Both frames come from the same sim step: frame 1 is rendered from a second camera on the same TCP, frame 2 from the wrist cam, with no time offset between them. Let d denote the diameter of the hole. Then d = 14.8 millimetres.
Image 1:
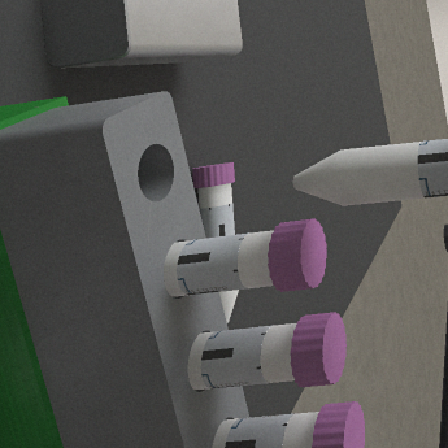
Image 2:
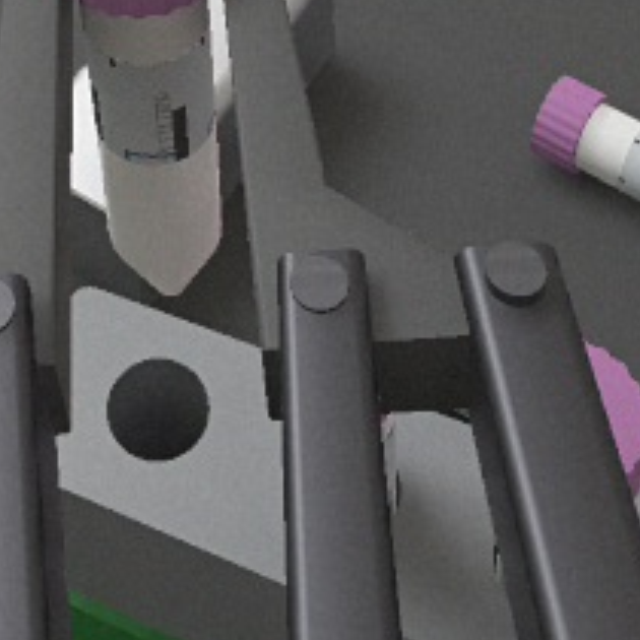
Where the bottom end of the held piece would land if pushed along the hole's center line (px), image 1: x=157, y=200
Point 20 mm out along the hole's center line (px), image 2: x=143, y=329
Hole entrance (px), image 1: x=156, y=172
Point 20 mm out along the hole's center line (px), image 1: x=228, y=162
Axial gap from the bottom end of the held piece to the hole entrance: 37.9 mm
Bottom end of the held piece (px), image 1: x=295, y=182

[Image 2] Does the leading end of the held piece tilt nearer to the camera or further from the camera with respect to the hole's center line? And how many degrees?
0°

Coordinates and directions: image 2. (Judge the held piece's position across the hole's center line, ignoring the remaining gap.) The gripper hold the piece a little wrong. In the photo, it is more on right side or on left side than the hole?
Right side

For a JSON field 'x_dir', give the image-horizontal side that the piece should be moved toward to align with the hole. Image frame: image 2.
left
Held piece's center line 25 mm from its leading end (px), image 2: x=159, y=158

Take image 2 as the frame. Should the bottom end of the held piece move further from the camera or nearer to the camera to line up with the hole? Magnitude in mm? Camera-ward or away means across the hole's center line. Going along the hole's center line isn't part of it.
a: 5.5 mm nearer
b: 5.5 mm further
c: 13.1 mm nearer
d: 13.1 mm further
b

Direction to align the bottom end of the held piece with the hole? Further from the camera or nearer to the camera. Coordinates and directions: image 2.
Further
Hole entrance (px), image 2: x=157, y=408
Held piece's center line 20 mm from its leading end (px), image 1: x=372, y=174

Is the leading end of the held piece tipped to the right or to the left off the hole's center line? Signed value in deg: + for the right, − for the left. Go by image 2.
-2

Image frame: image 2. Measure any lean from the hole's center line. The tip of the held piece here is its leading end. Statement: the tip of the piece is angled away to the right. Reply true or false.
false
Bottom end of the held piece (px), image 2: x=170, y=283
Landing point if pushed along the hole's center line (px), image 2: x=195, y=441

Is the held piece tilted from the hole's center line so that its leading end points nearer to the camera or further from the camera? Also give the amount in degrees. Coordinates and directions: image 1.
1° nearer

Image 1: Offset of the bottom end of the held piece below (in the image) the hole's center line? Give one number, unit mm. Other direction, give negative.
+7.1

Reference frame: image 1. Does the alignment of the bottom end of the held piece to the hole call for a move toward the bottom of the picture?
No
